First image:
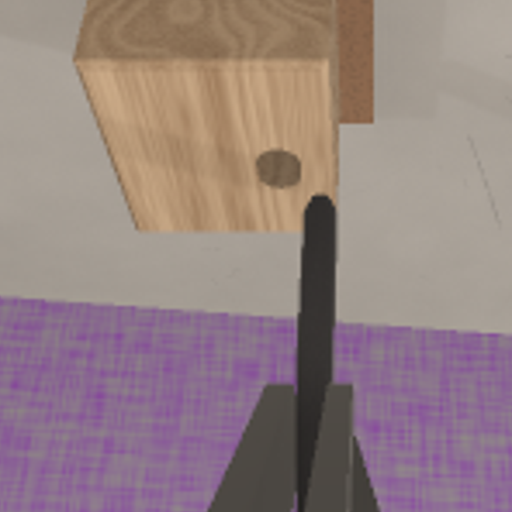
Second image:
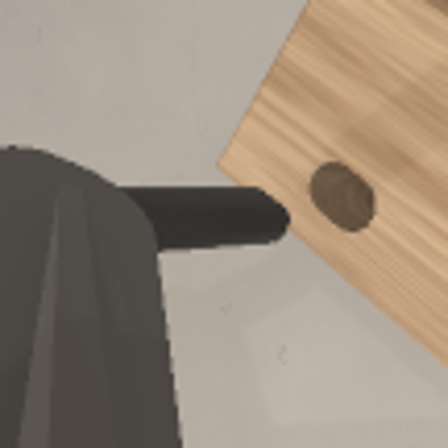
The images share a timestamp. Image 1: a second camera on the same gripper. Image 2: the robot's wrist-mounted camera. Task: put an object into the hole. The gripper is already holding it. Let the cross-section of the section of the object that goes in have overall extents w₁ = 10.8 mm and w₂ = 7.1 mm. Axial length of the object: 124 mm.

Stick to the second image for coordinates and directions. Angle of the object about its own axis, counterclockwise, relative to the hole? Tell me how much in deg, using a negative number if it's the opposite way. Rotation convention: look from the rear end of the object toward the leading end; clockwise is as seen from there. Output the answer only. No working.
0

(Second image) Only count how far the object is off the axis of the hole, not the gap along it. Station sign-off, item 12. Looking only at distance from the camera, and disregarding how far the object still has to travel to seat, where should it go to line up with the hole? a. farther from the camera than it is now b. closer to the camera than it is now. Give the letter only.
b

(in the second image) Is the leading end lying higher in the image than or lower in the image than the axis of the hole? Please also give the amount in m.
Lower, 0.0025 m

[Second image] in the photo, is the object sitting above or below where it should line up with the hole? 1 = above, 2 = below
2
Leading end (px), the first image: (321,202)
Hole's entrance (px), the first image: (279,169)
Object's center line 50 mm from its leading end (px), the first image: (312,417)
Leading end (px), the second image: (275,214)
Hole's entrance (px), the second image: (342,196)
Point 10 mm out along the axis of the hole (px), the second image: (309,197)
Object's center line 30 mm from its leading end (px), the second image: (162,219)
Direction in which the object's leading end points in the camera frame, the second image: [0.66, 0.09, 0.74]
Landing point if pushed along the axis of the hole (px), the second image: (286,213)
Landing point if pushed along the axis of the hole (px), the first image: (321,189)

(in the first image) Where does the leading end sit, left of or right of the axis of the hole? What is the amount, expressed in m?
Right, 0.0093 m

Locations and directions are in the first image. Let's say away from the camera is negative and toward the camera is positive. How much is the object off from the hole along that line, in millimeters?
-6.1 mm

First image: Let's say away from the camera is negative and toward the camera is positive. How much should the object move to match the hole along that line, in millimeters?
+6.1 mm
